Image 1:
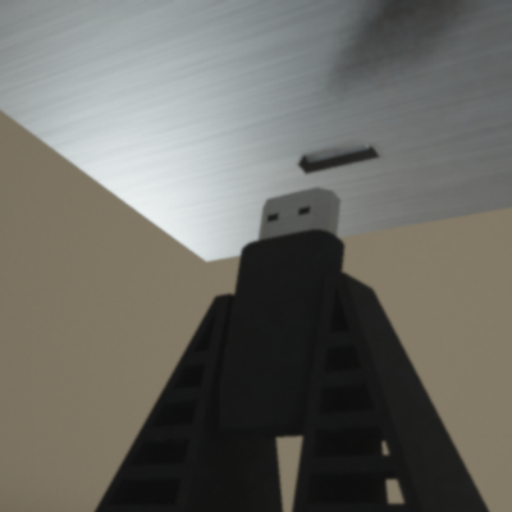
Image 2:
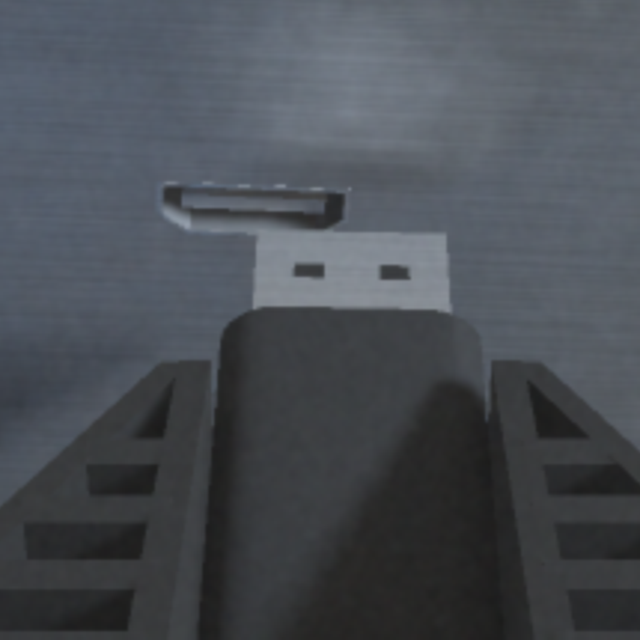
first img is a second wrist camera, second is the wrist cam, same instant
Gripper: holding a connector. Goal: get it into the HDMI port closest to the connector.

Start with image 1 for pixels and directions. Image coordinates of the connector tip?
(298, 199)
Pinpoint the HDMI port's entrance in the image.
(336, 157)
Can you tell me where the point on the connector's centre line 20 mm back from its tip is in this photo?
(284, 306)
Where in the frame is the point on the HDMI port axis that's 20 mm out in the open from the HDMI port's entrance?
(324, 264)
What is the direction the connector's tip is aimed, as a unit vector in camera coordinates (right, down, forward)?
[0.07, -0.93, 0.36]
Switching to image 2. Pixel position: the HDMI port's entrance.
(252, 211)
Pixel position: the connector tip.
(350, 251)
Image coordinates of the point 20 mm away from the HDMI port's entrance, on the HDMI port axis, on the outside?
(240, 415)
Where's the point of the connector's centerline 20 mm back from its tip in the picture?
(350, 470)
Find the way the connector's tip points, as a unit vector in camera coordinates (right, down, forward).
[0.00, -0.58, 0.81]
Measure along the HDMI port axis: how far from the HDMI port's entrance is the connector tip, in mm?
5.5 mm
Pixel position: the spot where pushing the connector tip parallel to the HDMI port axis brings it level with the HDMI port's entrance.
(350, 199)
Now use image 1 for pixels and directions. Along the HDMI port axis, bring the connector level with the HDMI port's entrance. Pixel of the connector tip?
(301, 172)
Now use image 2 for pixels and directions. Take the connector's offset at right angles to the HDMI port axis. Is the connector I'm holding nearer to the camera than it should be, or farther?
It's nearer than it should be.
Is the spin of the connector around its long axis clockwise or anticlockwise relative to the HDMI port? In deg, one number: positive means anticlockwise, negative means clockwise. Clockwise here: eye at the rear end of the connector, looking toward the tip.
1
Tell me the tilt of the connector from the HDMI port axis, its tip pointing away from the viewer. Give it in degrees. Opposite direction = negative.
0
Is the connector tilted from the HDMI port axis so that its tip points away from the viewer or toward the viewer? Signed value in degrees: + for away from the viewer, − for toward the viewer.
0
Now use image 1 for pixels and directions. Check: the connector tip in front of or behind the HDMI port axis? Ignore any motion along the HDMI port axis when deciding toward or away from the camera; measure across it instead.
Behind
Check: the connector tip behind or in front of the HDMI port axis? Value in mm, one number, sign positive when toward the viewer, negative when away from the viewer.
-5.5
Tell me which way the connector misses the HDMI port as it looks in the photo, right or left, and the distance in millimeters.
Left, 5.4 millimeters
